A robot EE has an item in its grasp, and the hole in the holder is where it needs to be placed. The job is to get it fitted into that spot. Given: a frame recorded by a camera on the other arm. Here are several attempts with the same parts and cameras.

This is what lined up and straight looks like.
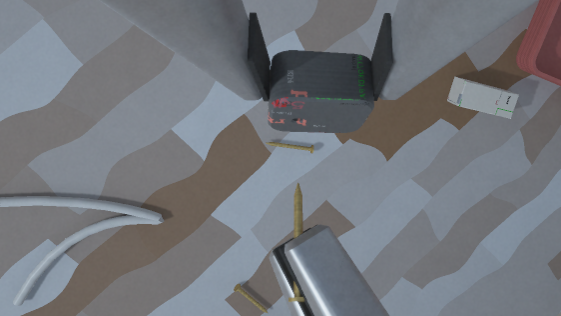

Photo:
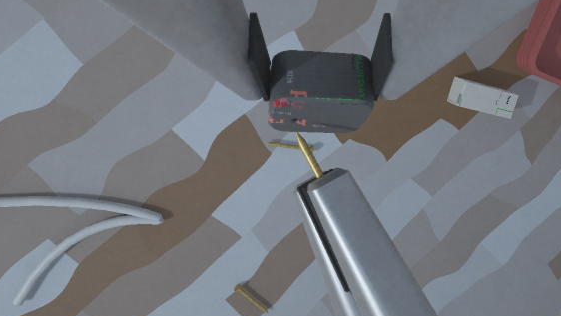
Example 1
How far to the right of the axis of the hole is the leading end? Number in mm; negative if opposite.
-0.5
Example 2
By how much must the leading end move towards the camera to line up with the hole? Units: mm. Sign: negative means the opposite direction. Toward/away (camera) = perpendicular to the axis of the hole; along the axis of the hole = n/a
-0.9
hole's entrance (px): [297, 120]
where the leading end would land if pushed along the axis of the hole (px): [296, 119]
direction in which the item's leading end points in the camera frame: [-0.47, -0.88, -0.01]
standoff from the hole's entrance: 3.8 mm

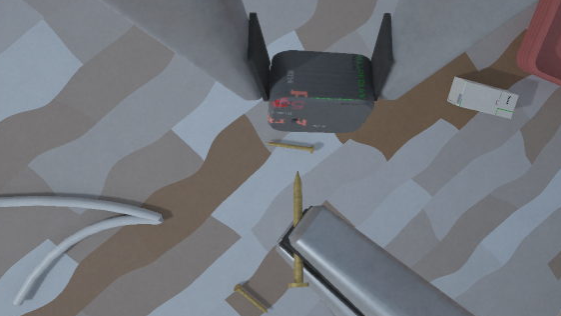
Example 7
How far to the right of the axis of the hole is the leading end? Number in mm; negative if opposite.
-0.2
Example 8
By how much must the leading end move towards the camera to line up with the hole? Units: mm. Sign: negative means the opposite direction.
0.1
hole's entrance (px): [297, 120]
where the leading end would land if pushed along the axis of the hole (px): [297, 120]
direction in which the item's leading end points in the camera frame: [-0.04, -0.92, 0.40]
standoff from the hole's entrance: 16.1 mm
